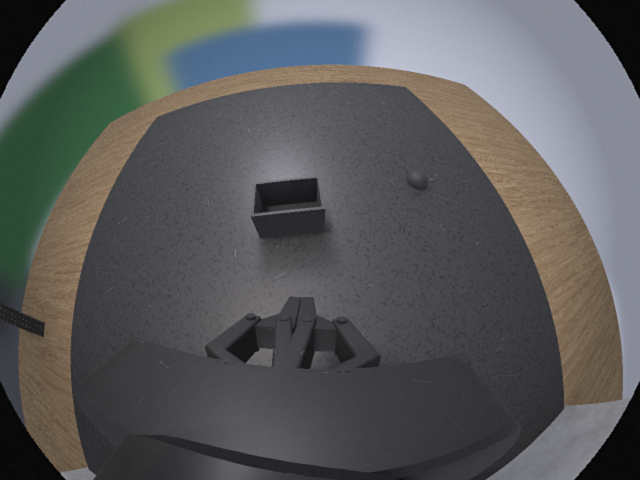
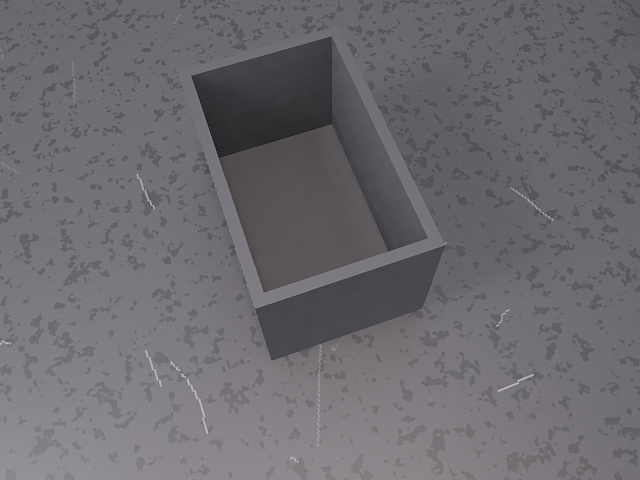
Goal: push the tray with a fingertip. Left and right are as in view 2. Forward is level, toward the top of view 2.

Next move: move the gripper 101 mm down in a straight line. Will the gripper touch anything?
No
